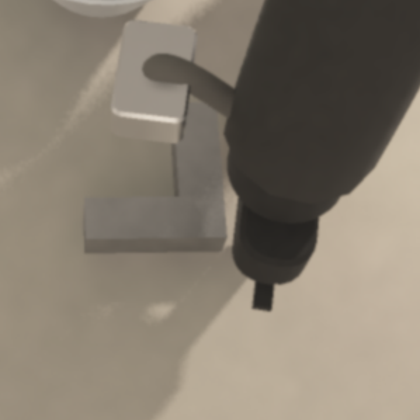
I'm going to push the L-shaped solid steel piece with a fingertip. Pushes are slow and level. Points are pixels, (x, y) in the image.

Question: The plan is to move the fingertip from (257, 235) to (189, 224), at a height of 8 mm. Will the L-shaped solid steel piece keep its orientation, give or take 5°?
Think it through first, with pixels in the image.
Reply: In the image, it goes mostly left.
The center of mass is at (172, 195).
The push's line passes below the center of mass.
Pushing left, below the center of mass, turns it clockwise.
Answer: No
